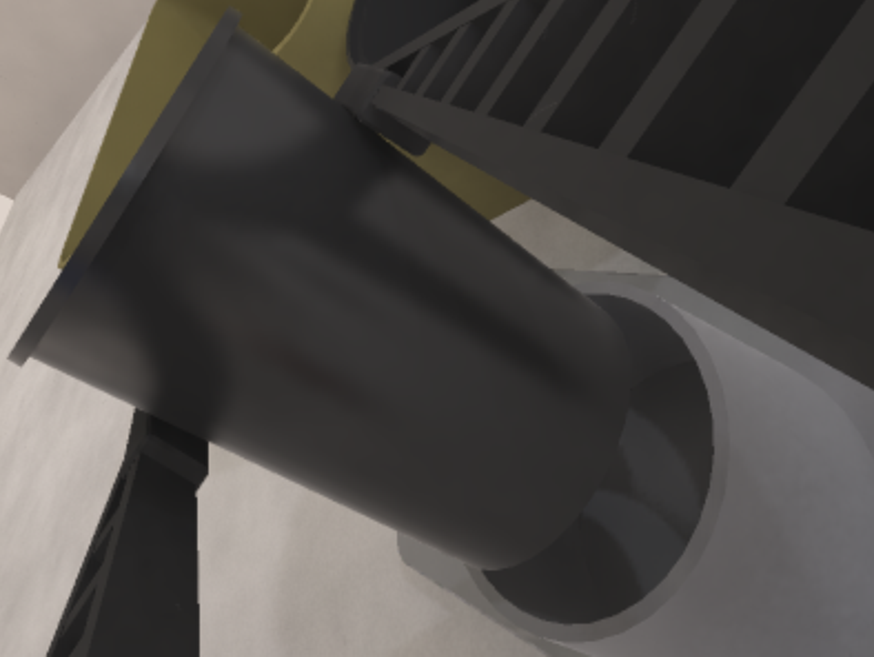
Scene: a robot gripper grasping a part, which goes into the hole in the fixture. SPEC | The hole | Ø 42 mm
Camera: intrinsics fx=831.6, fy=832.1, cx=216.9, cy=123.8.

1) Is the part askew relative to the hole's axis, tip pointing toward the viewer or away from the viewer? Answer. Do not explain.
toward

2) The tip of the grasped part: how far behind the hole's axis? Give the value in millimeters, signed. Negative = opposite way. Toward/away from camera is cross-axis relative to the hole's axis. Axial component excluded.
2.5

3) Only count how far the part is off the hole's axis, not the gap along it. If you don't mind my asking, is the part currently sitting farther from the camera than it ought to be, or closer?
farther

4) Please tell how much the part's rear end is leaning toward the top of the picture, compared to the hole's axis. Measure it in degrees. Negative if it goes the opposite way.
7

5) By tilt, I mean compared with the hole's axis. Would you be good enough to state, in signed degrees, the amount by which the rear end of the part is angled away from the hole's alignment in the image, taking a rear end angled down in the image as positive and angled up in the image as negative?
-7°

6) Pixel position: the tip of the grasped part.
[522, 426]

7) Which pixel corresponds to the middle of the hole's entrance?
[565, 444]

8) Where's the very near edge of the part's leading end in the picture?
[611, 462]

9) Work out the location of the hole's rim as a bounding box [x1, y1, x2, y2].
[455, 294, 712, 624]

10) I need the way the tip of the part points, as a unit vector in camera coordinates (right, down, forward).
[0.84, 0.53, 0.06]

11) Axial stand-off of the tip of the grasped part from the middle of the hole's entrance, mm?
5.1 mm

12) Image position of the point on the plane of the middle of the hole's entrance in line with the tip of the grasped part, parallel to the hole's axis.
[551, 439]

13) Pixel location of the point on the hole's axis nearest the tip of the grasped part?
[536, 430]
